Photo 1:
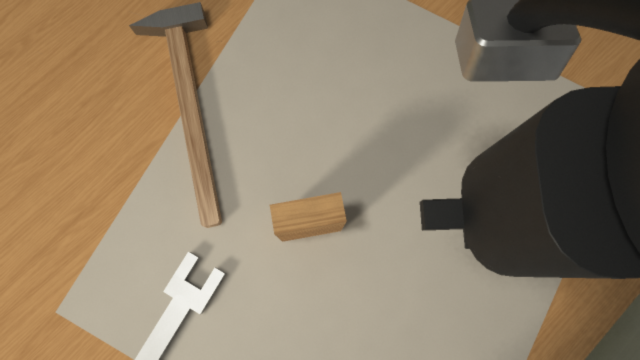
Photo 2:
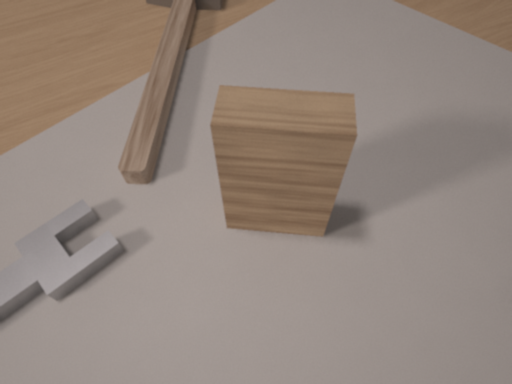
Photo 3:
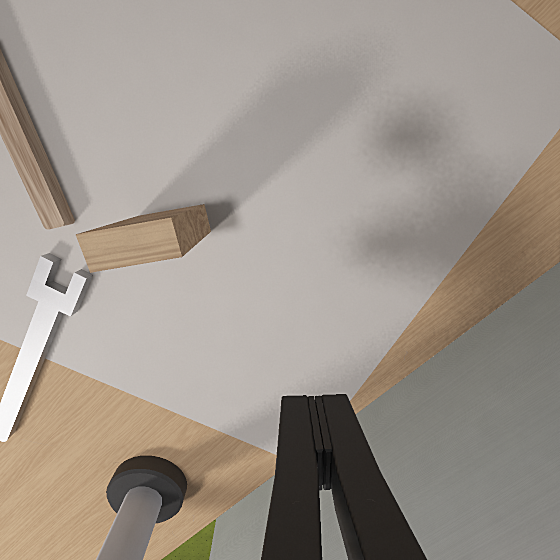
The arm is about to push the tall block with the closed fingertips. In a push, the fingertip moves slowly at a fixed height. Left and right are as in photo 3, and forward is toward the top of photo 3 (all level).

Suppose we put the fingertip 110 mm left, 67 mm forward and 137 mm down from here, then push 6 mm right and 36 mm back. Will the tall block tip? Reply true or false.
true
